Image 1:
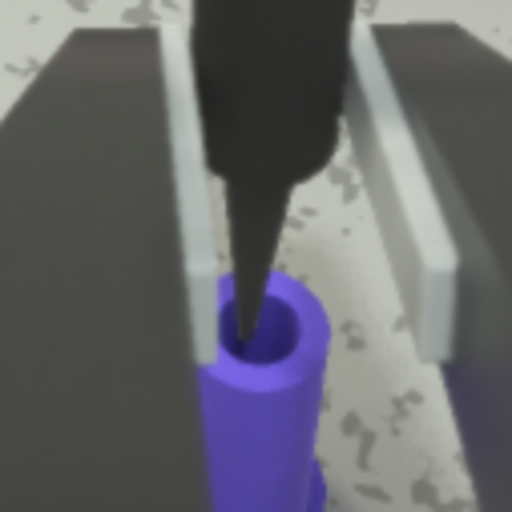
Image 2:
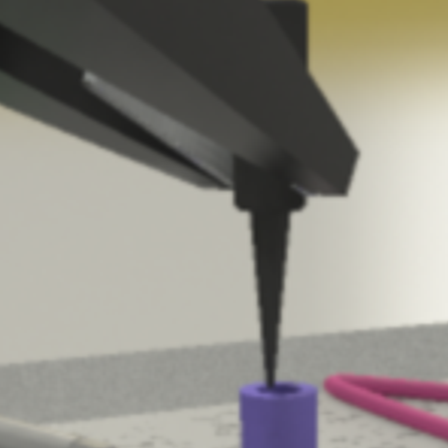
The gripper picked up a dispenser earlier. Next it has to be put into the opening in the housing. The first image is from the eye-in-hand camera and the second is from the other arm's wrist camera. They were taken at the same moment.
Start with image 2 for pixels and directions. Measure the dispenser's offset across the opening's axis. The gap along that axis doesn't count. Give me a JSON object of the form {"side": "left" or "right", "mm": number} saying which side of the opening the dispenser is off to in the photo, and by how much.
{"side": "left", "mm": 1.6}
